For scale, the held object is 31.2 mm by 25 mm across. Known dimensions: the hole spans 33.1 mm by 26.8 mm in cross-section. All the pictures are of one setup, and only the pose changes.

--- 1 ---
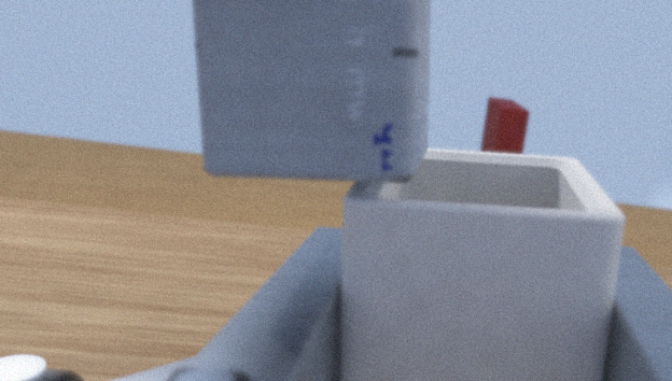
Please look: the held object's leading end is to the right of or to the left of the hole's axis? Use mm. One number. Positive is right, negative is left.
-21.0

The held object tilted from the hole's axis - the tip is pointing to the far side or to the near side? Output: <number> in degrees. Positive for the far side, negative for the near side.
-2.7

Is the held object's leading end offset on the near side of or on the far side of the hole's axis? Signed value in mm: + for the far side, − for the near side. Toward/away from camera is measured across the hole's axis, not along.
-2.2
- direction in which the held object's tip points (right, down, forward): [-0.03, 0.96, 0.27]
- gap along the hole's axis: 1.2 mm

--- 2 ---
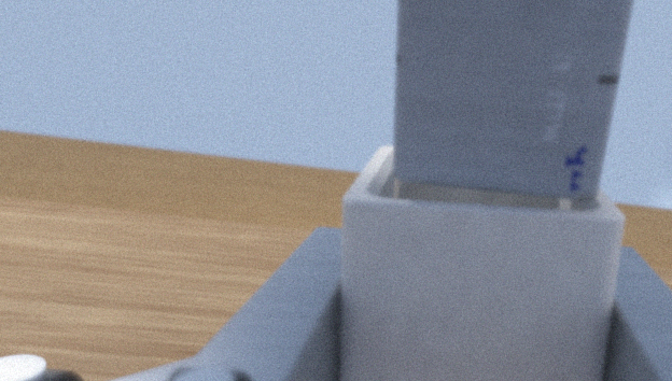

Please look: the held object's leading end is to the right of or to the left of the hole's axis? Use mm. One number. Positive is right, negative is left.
+2.2

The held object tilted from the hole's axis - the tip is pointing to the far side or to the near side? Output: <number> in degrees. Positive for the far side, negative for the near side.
+10.4

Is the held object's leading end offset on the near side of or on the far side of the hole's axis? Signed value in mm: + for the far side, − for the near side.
-1.9
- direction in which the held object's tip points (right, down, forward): [-0.07, 0.87, 0.48]
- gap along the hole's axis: 4.1 mm

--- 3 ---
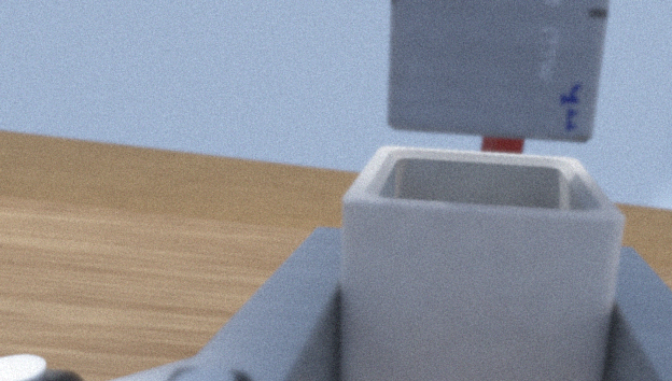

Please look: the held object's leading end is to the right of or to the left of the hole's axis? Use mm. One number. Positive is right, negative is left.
+0.2

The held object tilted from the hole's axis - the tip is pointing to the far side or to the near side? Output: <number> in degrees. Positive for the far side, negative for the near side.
-0.1

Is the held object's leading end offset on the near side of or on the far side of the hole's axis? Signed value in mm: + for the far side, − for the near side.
0.0
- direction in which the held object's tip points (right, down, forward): [-0.06, 0.95, 0.31]
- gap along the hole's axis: 7.6 mm

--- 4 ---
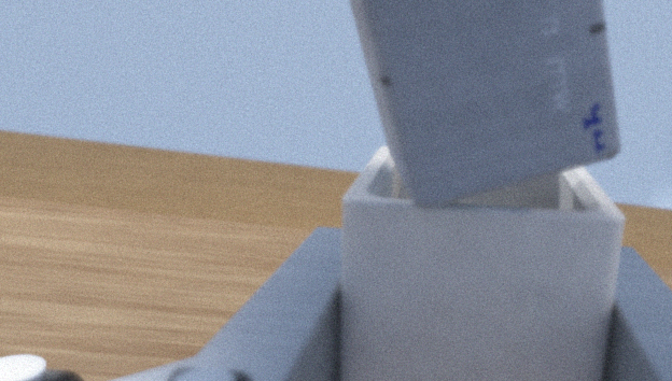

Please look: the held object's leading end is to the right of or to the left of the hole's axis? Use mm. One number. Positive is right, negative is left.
+1.1

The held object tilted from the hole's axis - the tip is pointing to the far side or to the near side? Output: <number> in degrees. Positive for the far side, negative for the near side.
+6.2

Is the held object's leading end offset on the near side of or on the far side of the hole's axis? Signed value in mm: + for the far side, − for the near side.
-6.0
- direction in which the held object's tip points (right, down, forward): [0.22, 0.90, 0.39]
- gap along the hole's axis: 4.0 mm

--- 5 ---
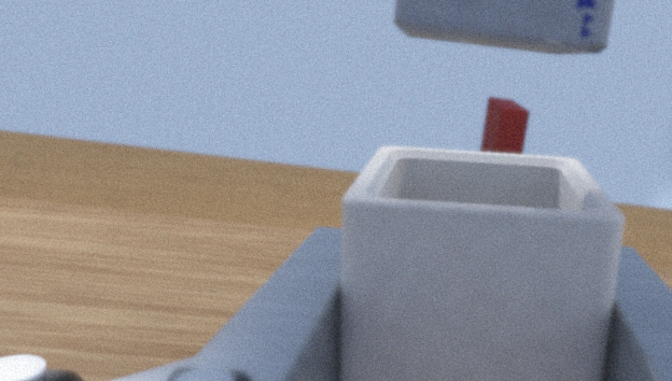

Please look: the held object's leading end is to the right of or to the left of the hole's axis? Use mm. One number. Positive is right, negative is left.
0.0

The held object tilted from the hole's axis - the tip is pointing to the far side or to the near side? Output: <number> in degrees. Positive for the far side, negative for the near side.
-2.6

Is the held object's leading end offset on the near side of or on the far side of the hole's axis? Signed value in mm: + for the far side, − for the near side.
0.0
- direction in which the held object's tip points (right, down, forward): [-0.11, 0.96, 0.27]
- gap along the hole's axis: 18.0 mm

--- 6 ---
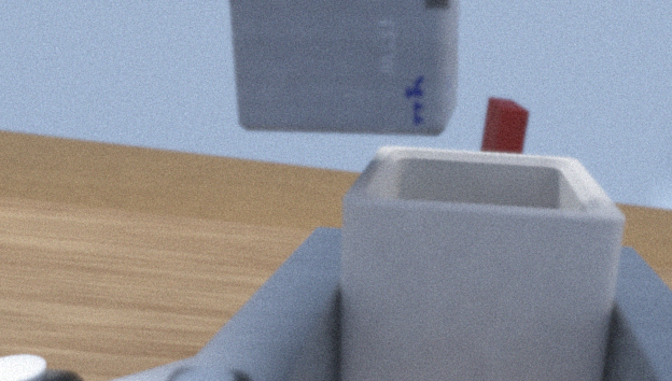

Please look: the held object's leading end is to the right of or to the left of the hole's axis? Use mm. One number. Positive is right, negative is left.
-17.1

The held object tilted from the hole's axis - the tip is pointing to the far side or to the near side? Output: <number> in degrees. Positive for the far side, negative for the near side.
-0.3

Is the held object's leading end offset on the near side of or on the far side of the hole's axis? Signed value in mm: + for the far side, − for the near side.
-0.1
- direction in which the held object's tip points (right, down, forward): [-0.02, 0.95, 0.31]
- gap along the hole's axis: 7.0 mm

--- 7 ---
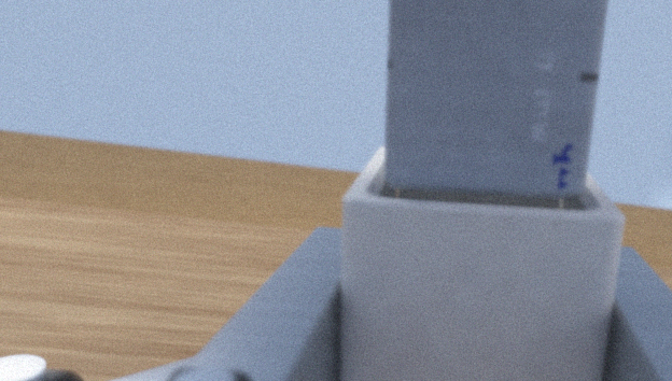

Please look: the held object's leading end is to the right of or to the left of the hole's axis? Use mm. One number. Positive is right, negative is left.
0.0

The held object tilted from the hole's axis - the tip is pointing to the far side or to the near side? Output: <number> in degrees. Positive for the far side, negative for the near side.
0.0

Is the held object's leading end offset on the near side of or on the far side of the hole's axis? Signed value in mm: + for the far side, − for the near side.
0.0
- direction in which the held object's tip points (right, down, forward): [-0.06, 0.95, 0.32]
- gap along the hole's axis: 0.6 mm

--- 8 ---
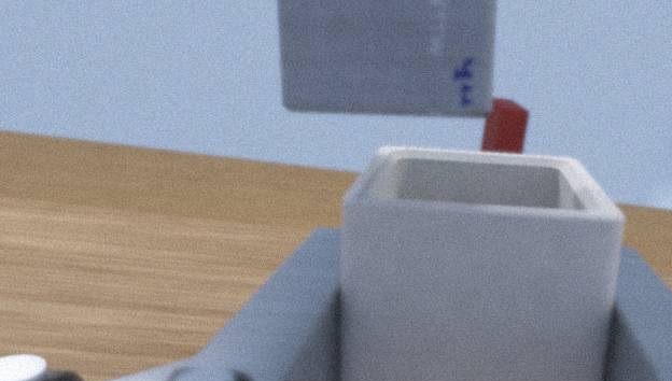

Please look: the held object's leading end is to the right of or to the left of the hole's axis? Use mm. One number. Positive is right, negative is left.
-12.1

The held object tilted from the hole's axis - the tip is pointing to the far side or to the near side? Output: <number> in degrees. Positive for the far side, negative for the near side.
+1.0

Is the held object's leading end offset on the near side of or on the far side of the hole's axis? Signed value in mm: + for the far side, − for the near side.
-0.4
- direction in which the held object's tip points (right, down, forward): [-0.03, 0.94, 0.33]
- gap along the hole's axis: 9.7 mm
